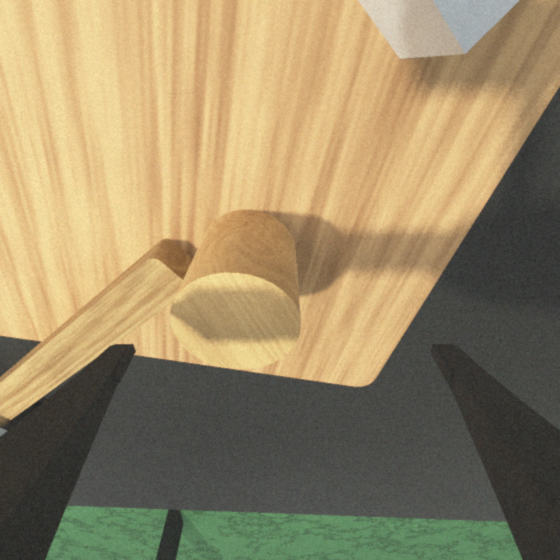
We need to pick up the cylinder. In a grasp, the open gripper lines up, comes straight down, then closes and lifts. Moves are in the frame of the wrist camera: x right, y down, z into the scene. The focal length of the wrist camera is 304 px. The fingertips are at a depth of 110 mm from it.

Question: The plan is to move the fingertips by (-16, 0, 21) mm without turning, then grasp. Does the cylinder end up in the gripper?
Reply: No

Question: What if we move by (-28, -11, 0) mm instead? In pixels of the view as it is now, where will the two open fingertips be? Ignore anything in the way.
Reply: (57, 316) and (352, 316)

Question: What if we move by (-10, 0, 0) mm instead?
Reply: (106, 347) and (402, 347)
